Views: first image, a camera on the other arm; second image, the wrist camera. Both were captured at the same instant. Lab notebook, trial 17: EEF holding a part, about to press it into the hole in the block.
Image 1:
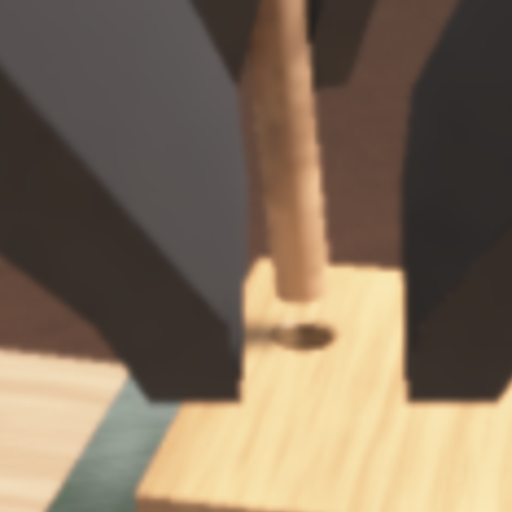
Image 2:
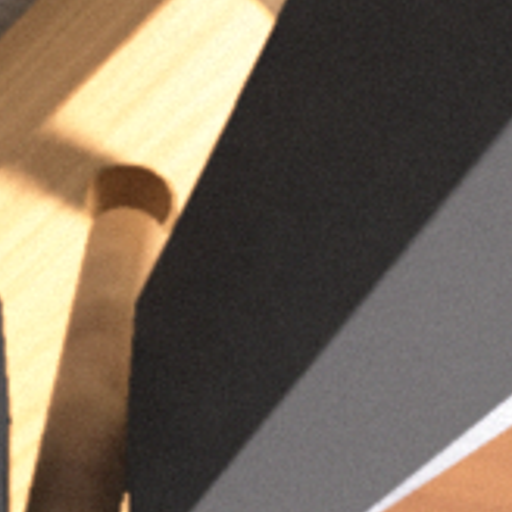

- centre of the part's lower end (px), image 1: x=301, y=290
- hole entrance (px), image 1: x=304, y=334
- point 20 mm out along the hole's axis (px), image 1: x=303, y=215
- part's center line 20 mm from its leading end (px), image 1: x=290, y=170
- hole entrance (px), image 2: x=128, y=206
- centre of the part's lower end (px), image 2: x=126, y=242
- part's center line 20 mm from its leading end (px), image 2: x=103, y=360
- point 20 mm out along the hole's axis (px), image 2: x=125, y=316
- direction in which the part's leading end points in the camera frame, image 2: [0.13, -0.70, 0.70]
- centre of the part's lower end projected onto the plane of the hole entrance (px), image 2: x=127, y=203
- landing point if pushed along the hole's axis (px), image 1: x=302, y=334
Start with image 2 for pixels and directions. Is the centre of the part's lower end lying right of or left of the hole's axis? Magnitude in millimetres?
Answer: 0.2 mm left
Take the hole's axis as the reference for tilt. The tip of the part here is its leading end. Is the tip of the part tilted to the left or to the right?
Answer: The tip is tilted to the right.
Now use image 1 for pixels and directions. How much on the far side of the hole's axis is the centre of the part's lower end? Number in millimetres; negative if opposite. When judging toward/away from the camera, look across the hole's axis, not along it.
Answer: 0.1
